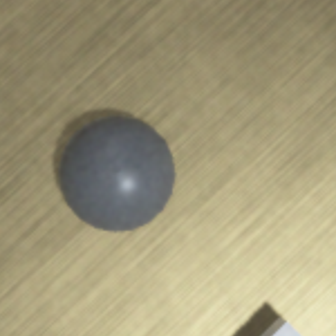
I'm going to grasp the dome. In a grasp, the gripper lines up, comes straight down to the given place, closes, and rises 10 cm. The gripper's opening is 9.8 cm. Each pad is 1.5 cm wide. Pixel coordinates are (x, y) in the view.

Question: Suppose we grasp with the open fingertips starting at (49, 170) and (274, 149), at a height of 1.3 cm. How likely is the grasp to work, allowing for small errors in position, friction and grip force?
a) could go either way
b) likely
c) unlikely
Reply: a
